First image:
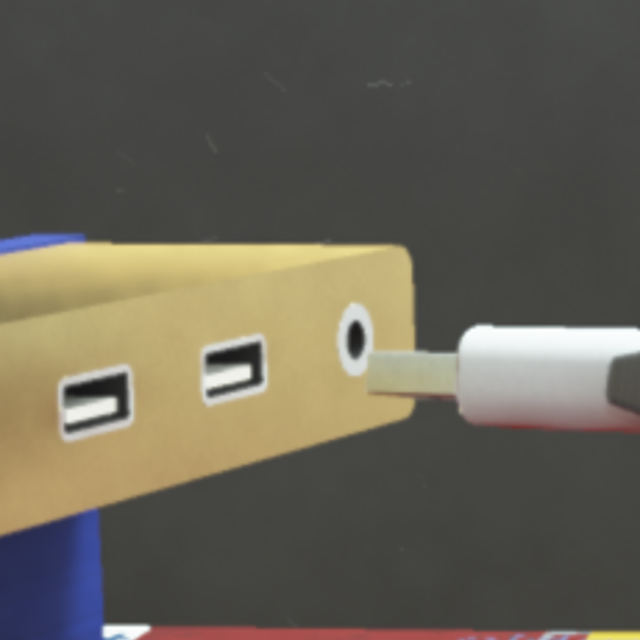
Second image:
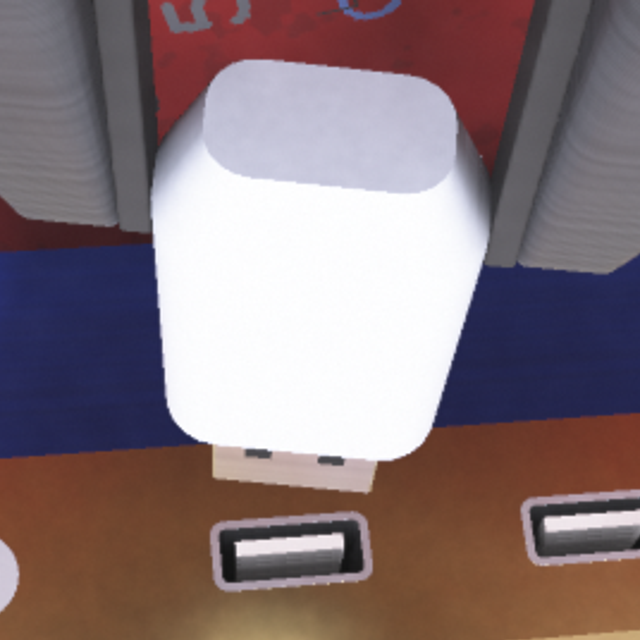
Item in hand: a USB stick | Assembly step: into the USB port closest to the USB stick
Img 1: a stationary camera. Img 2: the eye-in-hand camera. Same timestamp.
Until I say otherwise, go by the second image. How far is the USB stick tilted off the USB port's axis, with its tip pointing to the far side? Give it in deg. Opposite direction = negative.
0

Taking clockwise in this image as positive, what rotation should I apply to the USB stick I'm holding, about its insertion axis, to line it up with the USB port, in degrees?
-10°

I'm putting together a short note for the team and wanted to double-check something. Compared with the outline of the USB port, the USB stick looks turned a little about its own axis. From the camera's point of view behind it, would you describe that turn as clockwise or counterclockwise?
Clockwise

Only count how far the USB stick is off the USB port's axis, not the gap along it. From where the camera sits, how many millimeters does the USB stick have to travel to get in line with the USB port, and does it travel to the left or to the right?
0.7 mm, to the right

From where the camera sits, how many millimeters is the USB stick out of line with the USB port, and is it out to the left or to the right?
0.7 mm, to the left
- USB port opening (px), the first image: [234, 369]
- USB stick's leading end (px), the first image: [392, 375]
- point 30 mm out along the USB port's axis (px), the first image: [477, 375]
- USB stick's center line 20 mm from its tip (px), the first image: [560, 380]
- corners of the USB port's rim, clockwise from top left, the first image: [203, 353], [261, 340], [263, 384], [205, 399]
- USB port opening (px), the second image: [291, 551]
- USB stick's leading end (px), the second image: [293, 459]
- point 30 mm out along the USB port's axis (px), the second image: [310, 400]
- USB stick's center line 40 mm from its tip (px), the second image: [329, 140]
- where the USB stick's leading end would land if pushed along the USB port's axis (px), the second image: [284, 548]
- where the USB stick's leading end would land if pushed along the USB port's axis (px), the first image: [237, 371]

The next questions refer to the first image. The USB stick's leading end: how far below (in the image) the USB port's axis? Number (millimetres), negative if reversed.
0.2

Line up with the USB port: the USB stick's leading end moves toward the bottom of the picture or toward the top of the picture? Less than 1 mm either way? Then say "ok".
ok
